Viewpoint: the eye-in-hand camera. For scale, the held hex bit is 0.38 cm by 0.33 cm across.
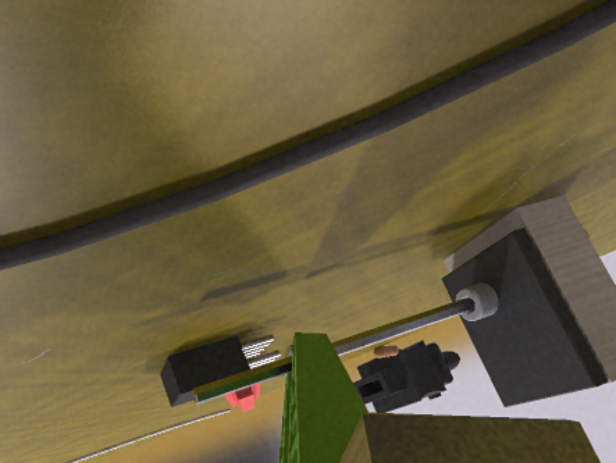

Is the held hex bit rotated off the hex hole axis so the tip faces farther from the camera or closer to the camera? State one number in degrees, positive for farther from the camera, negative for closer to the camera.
-1
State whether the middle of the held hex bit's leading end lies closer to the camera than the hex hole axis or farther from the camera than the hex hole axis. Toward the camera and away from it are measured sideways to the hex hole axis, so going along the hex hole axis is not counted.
closer
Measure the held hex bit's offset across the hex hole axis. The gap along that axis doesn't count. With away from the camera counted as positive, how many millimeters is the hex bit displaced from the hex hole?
-1 mm
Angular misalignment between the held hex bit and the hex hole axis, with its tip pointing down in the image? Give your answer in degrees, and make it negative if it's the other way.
0
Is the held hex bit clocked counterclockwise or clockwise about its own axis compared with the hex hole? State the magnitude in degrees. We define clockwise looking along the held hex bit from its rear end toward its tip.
Can't tell exactly from this view: probably between 8° clockwise and 23° counterclockwise. A closer look or another angle would help.
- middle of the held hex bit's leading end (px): (467, 304)
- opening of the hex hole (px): (467, 304)
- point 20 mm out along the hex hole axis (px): (405, 325)
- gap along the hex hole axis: 1 mm
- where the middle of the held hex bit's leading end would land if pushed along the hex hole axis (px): (471, 303)
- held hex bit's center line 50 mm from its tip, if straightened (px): (298, 361)
